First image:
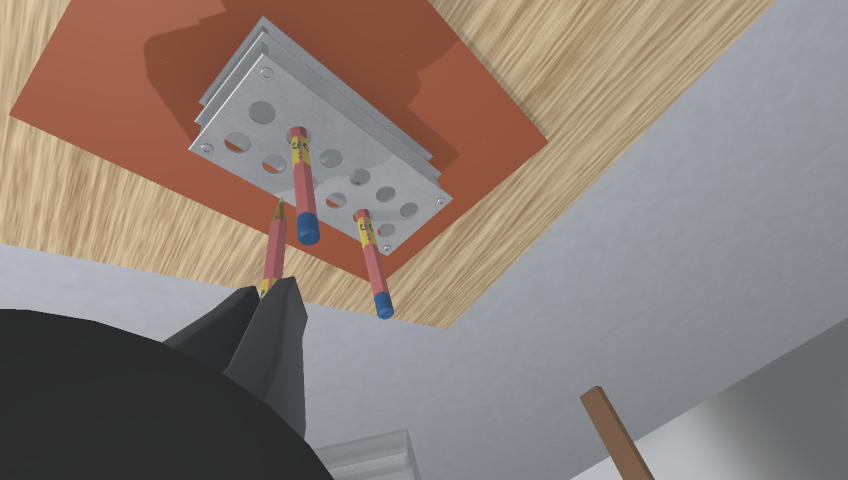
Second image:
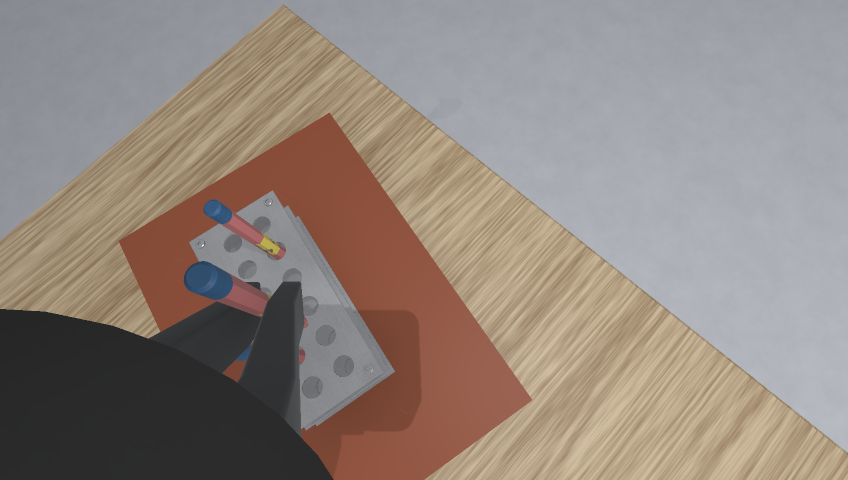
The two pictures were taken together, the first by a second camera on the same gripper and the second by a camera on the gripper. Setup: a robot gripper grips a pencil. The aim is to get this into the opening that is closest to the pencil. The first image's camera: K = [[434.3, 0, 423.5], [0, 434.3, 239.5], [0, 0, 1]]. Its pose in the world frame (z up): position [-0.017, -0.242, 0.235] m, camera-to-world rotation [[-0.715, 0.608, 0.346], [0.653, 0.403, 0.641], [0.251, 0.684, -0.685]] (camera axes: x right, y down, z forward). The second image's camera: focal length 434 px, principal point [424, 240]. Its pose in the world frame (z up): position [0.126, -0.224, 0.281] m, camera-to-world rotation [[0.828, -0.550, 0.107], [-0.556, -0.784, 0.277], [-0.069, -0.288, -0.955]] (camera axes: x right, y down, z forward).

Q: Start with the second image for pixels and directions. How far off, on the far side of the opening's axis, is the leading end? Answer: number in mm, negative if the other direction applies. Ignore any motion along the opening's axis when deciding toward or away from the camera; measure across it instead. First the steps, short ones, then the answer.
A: The second image: leading end at [308, 326], opening at [325, 335]
The first image: leading end at [282, 197], opening at [274, 164]
Let g be the gap along the axis, d the offset away from the second image's camera, and s the offset downward in the second image
s ≈ -1.9 mm
In the second image it looks 9.1 mm out along the axis: 0.29 g + 0.96 d + 0.01 s = 9.1
In the first image it looks 14.0 mm out along the axis: 0.56 g - 0.07 d - 0.83 s = 14.0
Solving: g = 22.5 mm, d = 2.7 mm
Final answer: 2.7
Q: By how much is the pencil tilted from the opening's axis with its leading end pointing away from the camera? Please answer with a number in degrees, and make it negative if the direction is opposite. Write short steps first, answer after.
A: Leading end at [308, 326]
50 mm back along its center line: [277, 312]
If it were straight, that would be at [262, 312]
The difference has a component of 13.0 px towards the camera
At about 2.64 px/mm, that's 13.0 / 2.64 = 4.9 mm
Its back end leans asin(4.9 / 50) = 6° that way, so its leading end points away from the camera
Final answer: 6
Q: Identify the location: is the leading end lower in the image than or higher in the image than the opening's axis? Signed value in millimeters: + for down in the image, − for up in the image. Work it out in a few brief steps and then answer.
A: Leading end at [308, 326], opening at [325, 335]
Gap along the axis ≈ 22.7 mm
Pushed straight in, it lands at [322, 330]
Its miss has a component of 3.7 px up in the image
Scale that way ≈ 2.0 px/mm
Offset = 3.7 / 2.0 = 1.8 mm
Final answer: -1.8
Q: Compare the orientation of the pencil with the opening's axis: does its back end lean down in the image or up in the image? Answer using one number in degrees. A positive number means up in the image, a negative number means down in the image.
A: 2
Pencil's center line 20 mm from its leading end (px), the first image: [278, 229]
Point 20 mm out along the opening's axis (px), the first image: [275, 190]
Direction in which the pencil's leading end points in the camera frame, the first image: [-0.15, -0.71, 0.69]
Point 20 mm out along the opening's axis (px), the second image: [313, 332]
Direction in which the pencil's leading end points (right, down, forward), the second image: [-0.03, 0.29, 0.96]
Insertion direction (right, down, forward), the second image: [0.07, 0.29, 0.96]
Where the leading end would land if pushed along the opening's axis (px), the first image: [280, 167]
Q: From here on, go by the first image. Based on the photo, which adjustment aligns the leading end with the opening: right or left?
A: Left
